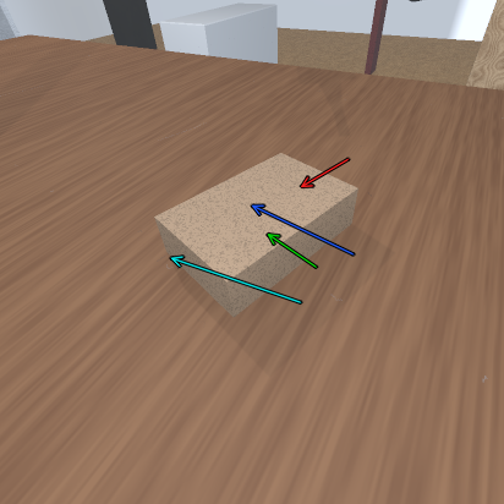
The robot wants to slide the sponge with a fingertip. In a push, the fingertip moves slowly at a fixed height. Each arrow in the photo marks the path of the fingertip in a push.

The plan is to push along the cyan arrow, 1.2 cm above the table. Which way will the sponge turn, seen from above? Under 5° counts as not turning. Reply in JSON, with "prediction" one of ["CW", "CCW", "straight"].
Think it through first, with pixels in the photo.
The push goes from (300, 302) to (172, 258).
In the photo, it goes mostly left.
The center of mass is at (261, 220).
The push's line passes below the center of mass.
Pushing left, below the center of mass, turns it clockwise.
Answer: {"prediction": "CW"}
